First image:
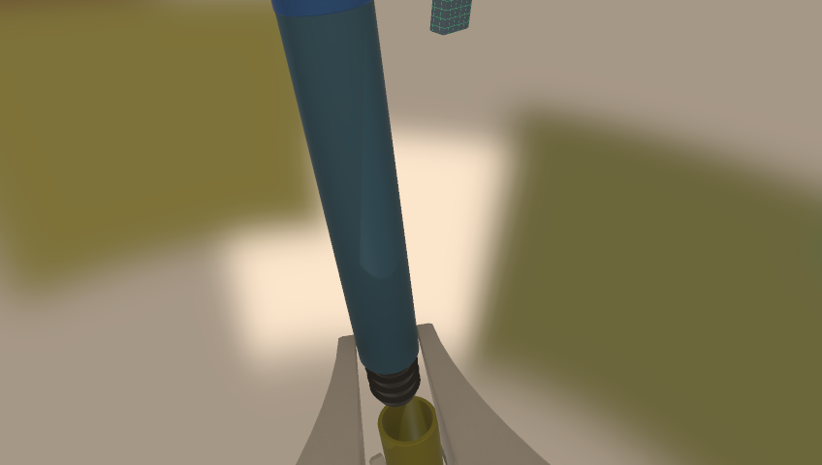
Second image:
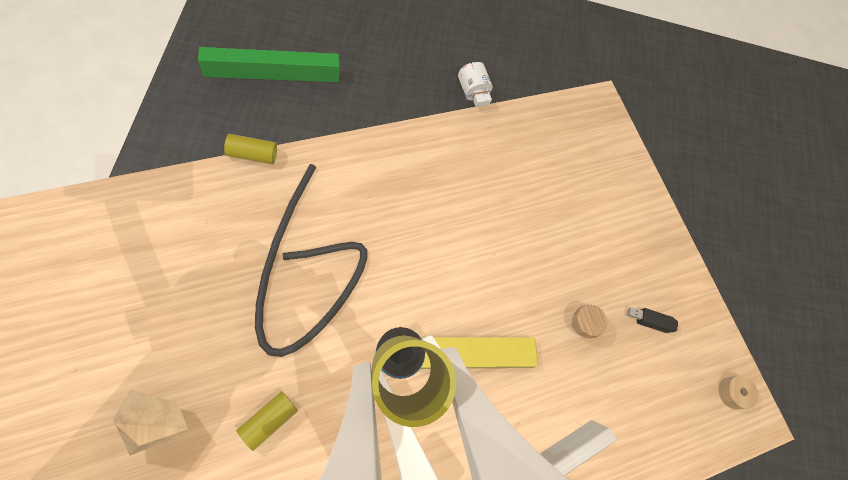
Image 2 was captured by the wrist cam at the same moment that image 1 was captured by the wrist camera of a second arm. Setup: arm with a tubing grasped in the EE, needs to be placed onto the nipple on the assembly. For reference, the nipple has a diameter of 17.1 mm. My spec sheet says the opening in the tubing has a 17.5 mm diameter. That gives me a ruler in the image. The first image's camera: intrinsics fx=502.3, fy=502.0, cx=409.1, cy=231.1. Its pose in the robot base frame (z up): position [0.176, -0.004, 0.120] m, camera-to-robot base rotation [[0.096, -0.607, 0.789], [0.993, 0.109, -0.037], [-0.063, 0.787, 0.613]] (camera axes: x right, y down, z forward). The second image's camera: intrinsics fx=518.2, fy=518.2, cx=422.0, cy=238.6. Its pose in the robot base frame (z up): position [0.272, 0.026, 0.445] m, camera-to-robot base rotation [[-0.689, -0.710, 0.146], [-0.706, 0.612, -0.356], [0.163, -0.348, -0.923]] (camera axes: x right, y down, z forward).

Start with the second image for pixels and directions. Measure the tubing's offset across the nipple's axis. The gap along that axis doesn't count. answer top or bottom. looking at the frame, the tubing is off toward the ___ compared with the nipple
bottom
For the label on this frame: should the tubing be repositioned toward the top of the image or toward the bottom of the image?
Top
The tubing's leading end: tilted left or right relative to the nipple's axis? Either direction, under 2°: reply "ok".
Left
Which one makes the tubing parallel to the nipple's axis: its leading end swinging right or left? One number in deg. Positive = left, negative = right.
-2.9
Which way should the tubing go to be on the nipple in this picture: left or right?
left
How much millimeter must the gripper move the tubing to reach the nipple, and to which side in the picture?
0.9 mm to the left
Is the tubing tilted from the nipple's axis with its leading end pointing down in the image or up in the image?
Up
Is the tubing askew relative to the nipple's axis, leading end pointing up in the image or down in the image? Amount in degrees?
5.1° up
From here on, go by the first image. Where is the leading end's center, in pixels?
(407, 419)
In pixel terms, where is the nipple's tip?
(396, 389)
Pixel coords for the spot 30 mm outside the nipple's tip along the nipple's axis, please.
(405, 438)
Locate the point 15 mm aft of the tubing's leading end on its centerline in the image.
(412, 446)
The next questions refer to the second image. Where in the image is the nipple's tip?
(400, 351)
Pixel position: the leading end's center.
(403, 367)
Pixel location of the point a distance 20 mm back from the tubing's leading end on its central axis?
(408, 374)
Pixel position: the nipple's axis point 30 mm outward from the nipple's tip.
(401, 347)
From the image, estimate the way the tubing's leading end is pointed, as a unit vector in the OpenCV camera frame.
[-0.10, 0.16, 0.98]
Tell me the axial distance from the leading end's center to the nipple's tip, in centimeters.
0.97
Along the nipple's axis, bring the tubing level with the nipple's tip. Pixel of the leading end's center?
(403, 368)
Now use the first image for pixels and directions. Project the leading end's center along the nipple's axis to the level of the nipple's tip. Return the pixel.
(404, 402)
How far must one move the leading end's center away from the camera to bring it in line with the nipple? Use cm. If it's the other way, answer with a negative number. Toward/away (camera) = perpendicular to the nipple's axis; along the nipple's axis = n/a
0.54
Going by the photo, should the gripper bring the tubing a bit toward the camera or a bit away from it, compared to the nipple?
A bit away from the camera, 5.4 mm.
